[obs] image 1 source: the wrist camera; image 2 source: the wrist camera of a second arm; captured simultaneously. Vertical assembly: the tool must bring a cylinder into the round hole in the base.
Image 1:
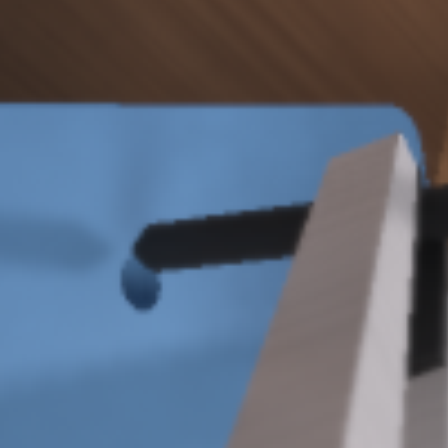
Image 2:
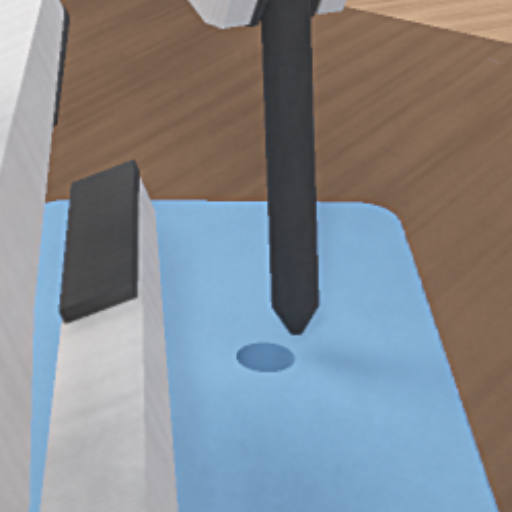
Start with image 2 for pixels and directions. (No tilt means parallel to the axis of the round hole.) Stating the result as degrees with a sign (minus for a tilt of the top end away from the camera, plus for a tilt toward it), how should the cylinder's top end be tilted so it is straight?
+8°
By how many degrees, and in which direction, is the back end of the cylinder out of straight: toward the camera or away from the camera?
8°, away from the camera
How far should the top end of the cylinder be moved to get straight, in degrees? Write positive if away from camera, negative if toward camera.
-8°
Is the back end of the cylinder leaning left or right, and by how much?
Left, 5°
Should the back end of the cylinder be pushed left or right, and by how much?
Right, 5°
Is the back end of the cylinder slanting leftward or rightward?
It slants leftward.
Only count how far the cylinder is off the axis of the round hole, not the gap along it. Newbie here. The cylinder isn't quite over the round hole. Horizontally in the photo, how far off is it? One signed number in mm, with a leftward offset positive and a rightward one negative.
-2.9 mm
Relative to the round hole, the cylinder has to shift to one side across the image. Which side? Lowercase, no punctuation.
left
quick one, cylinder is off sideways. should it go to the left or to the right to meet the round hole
to the left
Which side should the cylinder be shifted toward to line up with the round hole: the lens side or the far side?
the lens side
